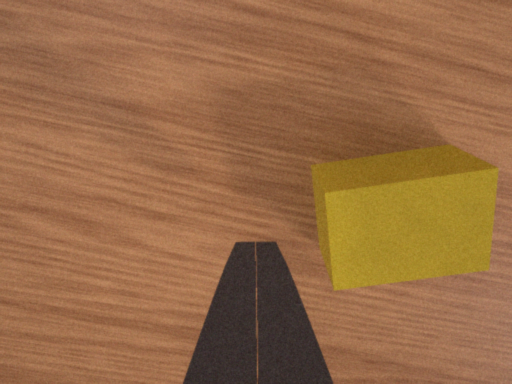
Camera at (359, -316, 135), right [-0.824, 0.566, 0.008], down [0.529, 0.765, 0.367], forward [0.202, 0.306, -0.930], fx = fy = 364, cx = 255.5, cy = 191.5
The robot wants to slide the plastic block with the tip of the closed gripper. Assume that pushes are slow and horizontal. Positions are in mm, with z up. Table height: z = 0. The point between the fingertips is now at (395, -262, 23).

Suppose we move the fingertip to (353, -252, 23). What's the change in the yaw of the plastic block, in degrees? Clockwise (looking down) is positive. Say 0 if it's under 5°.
18

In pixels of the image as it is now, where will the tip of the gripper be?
(375, 206)

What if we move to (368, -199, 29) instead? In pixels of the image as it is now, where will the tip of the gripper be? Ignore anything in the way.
(411, 338)

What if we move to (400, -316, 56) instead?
(101, 161)
